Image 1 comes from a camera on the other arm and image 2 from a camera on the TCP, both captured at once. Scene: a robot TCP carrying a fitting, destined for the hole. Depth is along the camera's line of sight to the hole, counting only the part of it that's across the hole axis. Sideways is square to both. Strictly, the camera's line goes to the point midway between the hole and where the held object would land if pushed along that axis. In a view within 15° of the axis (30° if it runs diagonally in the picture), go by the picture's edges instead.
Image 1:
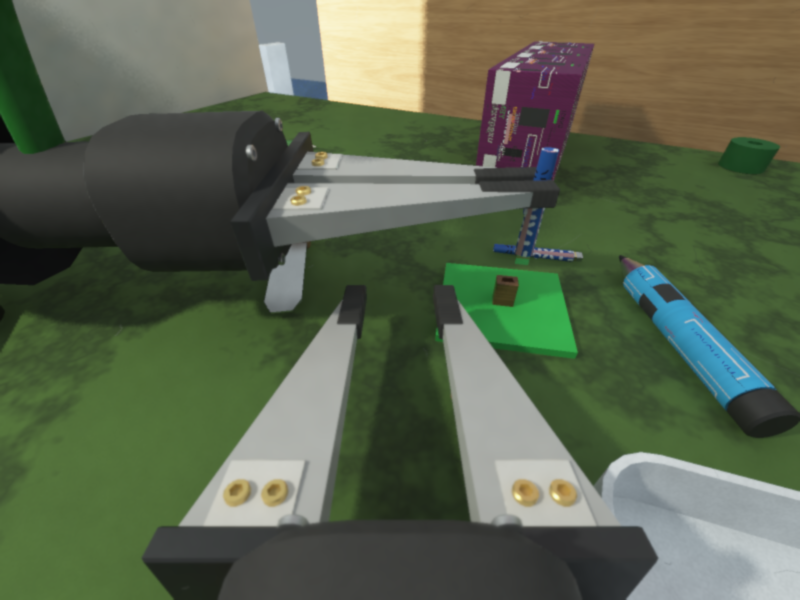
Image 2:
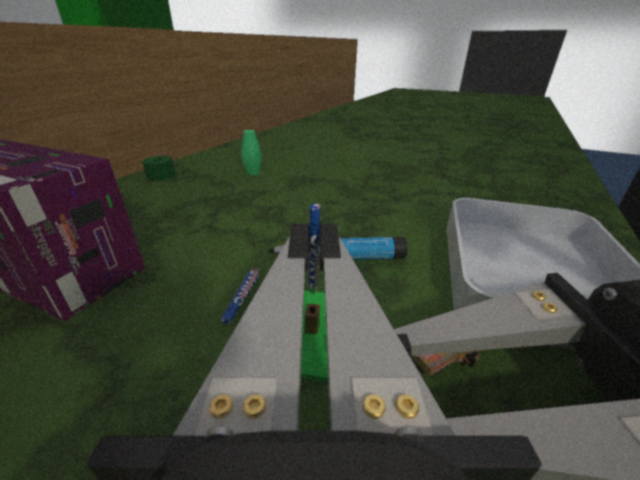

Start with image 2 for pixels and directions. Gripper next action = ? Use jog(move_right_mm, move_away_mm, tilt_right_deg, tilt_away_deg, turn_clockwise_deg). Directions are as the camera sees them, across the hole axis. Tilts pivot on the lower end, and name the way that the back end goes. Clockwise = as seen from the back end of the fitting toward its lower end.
jog(-0.2, -4.3, -1, 0, -2)
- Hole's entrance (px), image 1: (507, 279)
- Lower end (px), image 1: (521, 262)
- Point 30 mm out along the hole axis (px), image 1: (520, 223)
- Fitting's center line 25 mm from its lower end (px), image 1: (533, 213)
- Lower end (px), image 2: (312, 290)
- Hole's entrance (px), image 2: (312, 309)
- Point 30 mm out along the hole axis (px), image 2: (312, 266)
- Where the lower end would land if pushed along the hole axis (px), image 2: (312, 304)
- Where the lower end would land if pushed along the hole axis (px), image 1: (516, 280)
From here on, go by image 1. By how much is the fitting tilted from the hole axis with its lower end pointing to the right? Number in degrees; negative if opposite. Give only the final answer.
0
